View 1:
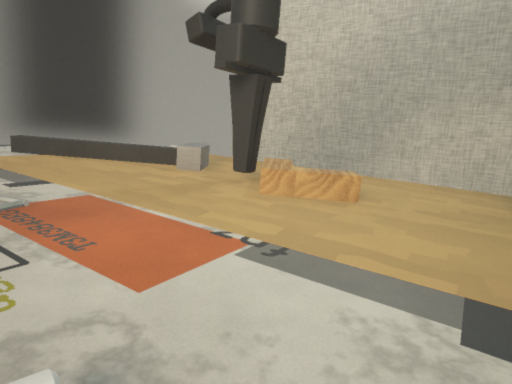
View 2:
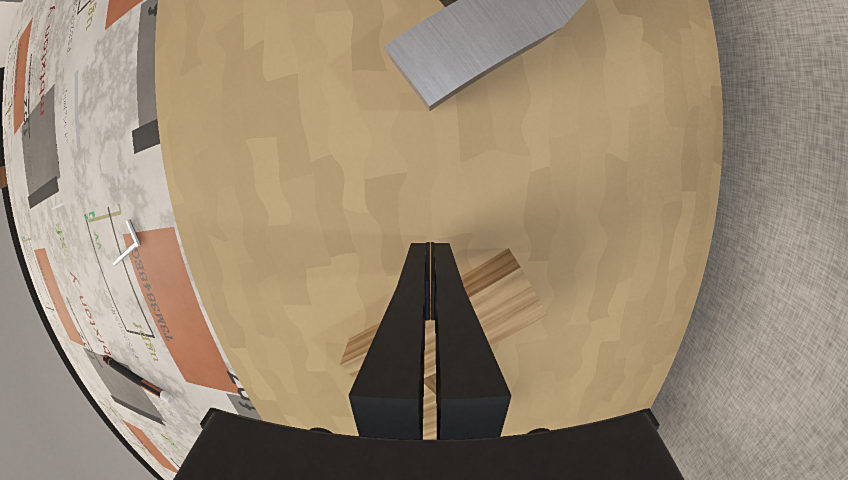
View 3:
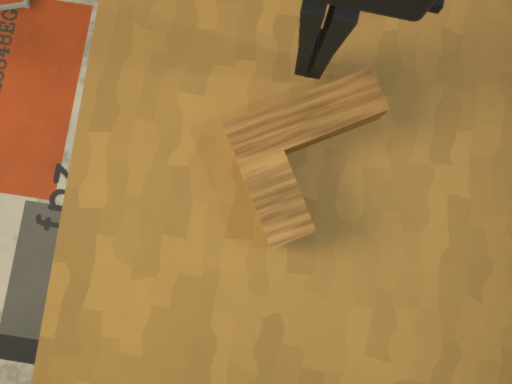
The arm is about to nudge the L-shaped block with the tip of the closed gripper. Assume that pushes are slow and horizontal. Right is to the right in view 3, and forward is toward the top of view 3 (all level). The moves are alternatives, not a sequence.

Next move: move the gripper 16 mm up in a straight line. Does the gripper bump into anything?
No.

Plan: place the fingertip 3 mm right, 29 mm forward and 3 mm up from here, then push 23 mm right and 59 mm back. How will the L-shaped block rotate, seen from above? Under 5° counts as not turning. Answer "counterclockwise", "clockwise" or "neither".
clockwise

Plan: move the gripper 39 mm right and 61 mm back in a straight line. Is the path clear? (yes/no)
no
